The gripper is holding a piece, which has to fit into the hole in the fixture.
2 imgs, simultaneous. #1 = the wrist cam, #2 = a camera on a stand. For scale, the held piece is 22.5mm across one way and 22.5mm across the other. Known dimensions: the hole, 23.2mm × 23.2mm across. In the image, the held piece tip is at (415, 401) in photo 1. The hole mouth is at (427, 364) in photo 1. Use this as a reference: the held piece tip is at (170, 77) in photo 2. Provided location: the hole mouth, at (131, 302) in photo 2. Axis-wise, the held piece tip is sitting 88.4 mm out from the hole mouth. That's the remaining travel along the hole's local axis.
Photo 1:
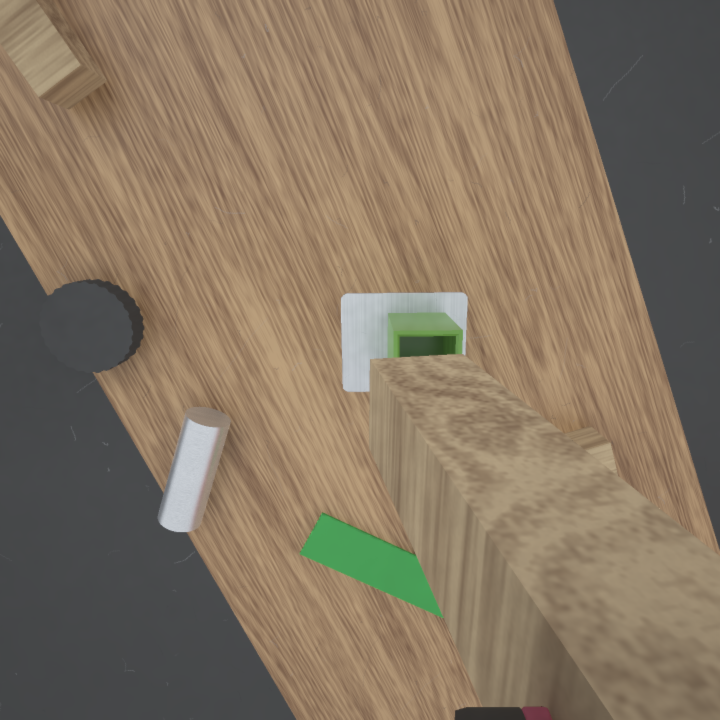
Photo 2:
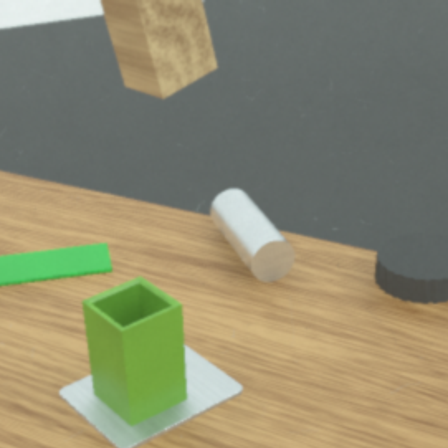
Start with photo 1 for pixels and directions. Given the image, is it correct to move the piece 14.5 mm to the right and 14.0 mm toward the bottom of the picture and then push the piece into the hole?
No. Swing the piece's rear end 11° to the left and 4° toward the top of the picture, pivoting on its tip. Then make that move, and guide it straight in.
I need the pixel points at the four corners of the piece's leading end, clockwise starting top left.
(369, 358), (462, 353), (456, 439), (368, 447)
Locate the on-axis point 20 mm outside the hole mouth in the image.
(434, 377)
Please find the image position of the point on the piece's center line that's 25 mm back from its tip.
(452, 450)
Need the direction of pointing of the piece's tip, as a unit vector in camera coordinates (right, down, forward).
[-0.19, -0.31, 0.93]
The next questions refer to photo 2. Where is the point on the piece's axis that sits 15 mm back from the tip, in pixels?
(158, 33)
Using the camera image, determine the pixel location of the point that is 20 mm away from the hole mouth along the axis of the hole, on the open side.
(127, 257)
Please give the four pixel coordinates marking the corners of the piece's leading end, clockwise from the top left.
(125, 86), (177, 56), (217, 67), (163, 98)
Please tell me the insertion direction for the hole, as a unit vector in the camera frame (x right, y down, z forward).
[0.08, 0.79, 0.61]
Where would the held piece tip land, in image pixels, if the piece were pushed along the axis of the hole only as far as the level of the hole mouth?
(182, 303)
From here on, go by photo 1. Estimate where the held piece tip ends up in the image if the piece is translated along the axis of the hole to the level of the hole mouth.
(393, 330)
